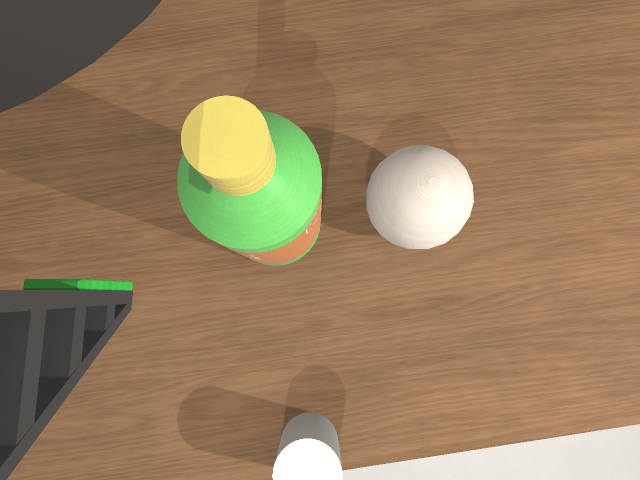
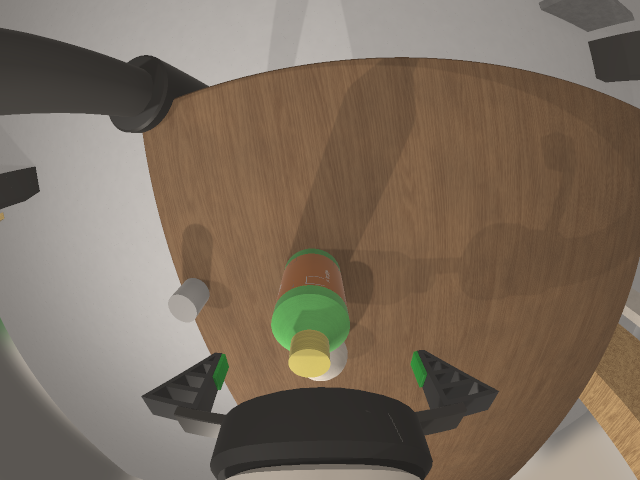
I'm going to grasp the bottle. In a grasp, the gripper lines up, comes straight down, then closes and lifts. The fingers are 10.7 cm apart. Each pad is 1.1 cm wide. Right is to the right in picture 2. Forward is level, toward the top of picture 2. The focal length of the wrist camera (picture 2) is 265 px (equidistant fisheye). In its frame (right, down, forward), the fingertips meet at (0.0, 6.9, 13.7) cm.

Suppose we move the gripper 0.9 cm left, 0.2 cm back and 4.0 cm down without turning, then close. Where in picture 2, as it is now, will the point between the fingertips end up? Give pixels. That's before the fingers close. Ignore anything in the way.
(306, 325)

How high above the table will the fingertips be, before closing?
11.8 cm

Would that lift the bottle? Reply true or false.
false

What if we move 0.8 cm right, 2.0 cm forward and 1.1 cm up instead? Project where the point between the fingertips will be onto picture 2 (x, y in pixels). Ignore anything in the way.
(336, 350)

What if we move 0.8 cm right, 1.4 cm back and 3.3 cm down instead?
(330, 344)

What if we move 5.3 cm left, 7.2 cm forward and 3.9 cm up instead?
(160, 280)

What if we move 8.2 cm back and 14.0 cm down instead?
(318, 328)
